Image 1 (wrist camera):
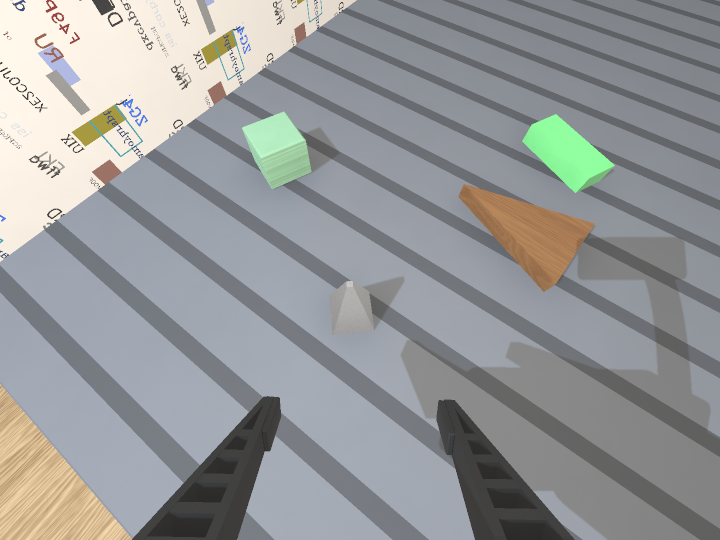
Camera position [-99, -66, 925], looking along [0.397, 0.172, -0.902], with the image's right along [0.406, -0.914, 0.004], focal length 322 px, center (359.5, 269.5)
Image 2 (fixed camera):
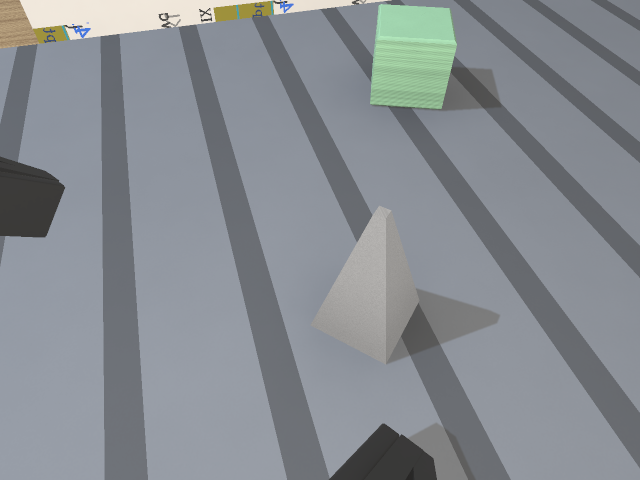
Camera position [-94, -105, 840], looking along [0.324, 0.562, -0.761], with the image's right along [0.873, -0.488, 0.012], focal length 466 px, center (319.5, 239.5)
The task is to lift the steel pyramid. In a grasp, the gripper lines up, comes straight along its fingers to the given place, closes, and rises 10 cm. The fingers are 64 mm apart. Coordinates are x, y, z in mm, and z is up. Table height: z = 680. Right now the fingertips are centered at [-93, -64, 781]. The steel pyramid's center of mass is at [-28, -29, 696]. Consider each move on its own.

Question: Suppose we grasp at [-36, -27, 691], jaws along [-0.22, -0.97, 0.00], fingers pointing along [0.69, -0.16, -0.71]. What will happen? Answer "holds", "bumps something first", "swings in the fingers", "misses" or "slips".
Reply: slips

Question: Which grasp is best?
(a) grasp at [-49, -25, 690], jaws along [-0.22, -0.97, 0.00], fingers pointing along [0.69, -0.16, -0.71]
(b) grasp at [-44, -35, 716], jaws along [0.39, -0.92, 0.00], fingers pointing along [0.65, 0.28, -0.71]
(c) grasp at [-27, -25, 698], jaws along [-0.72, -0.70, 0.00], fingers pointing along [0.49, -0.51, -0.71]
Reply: (c)

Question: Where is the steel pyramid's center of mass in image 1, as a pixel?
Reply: [351, 305]
